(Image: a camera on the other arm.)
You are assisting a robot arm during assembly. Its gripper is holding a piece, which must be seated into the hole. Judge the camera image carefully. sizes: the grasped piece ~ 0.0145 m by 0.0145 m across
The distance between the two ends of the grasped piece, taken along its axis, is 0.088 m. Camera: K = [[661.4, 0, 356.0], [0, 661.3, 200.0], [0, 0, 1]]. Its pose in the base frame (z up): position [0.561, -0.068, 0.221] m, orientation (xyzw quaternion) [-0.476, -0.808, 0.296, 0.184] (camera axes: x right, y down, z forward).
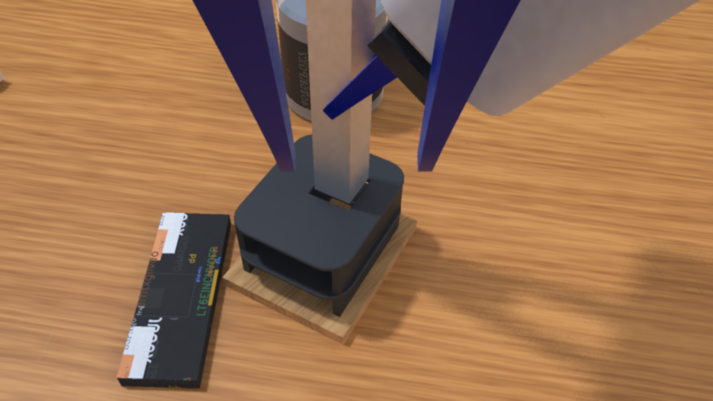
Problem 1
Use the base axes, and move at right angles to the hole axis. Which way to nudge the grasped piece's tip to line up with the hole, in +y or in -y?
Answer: -y

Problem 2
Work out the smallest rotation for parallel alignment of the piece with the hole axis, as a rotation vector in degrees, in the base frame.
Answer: [0, 0, 0]

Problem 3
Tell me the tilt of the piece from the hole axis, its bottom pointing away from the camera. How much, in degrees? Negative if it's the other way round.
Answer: 0

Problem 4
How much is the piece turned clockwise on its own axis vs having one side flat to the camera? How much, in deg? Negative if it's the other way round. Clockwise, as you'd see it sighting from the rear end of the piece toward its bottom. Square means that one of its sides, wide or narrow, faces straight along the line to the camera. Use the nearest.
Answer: 30

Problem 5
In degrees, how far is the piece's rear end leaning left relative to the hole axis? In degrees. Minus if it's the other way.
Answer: 0

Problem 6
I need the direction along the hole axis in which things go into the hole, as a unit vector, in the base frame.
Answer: [0.00, 0.00, -1.00]

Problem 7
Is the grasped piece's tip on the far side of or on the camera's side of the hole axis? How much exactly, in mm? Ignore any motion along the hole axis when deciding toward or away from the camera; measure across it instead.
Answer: camera's side, 0.6 mm
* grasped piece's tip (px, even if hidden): (341, 184)
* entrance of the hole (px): (339, 186)
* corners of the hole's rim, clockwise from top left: (331, 164), (369, 180), (348, 209), (309, 192)
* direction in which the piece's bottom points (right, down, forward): [-0.02, 0.65, 0.76]
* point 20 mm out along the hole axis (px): (339, 148)
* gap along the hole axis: 1.6 mm
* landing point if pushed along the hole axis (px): (341, 187)
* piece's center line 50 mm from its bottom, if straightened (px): (341, 77)
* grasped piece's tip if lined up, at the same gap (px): (339, 183)
